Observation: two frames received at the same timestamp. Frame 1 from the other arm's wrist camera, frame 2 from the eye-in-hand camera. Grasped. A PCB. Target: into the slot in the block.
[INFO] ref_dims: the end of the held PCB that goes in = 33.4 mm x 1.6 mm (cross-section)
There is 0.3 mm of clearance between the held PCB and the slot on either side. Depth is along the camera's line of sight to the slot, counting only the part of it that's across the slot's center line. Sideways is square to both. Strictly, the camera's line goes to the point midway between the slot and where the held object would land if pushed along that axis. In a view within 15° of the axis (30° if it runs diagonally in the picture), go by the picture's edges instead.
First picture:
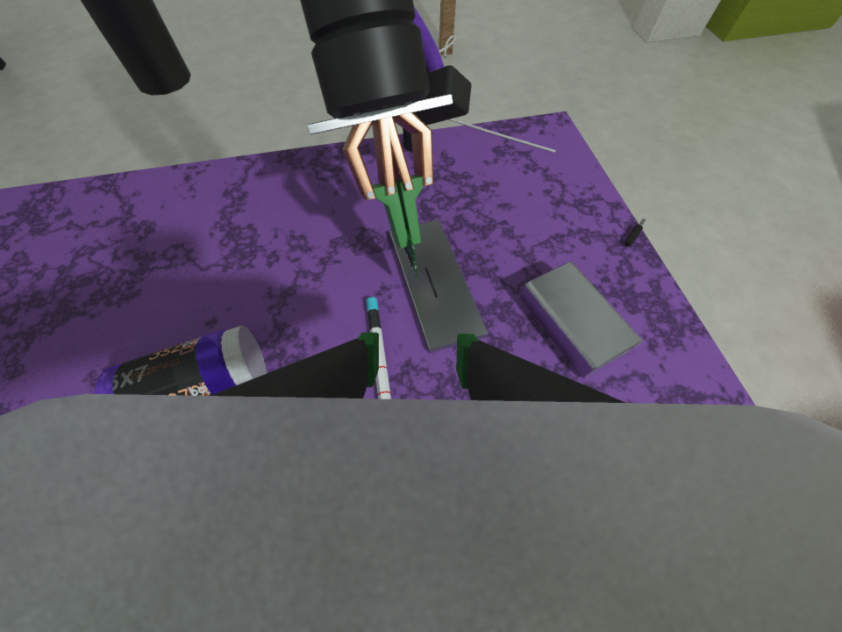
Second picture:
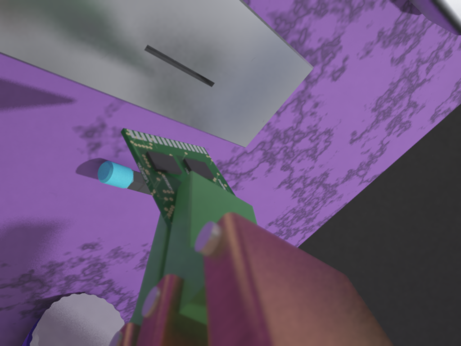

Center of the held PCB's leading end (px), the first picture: [410, 262]
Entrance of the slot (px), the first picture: [431, 282]
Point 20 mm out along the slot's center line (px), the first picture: [431, 269]
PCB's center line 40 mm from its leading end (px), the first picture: [406, 232]
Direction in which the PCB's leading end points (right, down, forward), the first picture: [0.05, 0.43, 0.90]
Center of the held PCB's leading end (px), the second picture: [166, 140]
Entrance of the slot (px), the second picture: [183, 68]
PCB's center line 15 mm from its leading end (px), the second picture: [186, 173]
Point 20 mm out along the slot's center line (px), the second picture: [208, 99]
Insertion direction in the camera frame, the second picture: [-0.49, -0.68, 0.54]
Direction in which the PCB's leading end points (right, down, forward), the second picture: [-0.49, -0.72, 0.49]
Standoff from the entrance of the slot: 26 mm
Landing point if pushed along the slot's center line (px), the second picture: [139, 95]
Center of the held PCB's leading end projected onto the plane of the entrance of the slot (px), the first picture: [410, 278]

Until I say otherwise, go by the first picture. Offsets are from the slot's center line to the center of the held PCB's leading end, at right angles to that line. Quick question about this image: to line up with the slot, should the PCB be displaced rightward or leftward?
It should be displaced rightward.

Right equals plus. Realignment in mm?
18 mm

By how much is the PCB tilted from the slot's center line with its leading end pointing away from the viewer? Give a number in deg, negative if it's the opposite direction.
3

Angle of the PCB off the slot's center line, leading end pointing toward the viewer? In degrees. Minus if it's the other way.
-3

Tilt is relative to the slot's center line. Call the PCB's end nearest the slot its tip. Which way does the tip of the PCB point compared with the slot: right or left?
Right

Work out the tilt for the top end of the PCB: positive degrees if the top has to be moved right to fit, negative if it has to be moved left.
+2°

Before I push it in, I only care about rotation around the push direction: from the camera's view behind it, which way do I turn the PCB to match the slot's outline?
Clockwise

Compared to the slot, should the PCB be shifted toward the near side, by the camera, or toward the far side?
Toward the near side, 4 mm.

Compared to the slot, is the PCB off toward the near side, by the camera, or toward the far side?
Toward the far side, 4 mm.
